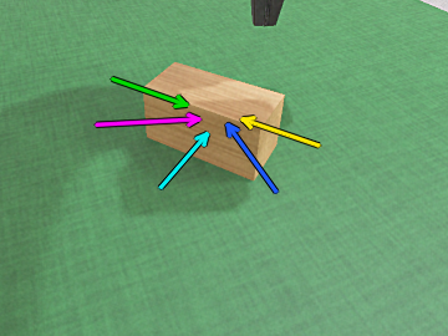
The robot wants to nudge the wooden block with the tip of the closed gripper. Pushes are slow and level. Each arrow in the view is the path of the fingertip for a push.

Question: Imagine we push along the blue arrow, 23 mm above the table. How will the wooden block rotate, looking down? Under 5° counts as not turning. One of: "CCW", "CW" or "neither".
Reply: CCW
